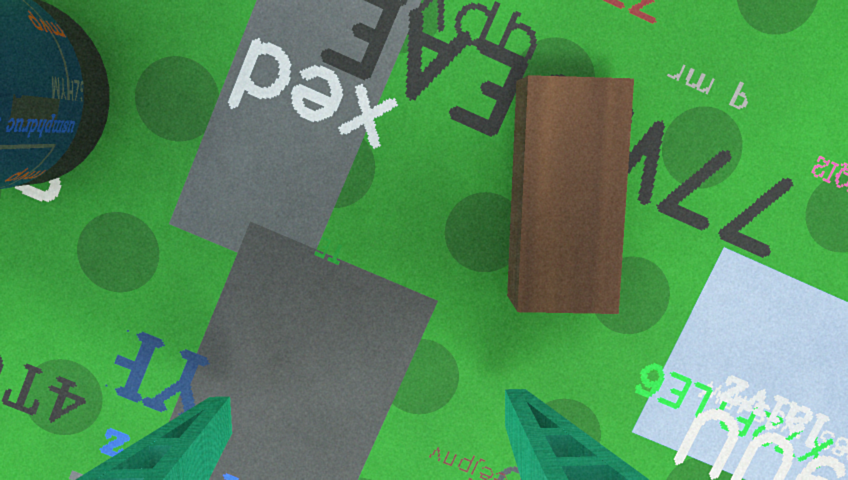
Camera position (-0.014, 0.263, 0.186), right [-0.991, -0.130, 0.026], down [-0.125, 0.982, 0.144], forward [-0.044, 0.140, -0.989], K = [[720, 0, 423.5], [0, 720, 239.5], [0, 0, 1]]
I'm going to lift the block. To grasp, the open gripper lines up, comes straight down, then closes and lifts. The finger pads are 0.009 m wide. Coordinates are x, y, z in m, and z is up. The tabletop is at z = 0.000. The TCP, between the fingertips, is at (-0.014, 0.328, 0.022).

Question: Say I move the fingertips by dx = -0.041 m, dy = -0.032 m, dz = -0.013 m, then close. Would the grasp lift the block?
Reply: Yes

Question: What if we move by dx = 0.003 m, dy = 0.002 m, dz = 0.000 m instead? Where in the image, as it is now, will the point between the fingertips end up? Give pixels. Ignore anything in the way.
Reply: (357, 416)

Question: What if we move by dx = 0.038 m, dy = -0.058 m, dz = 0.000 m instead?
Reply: (230, 147)
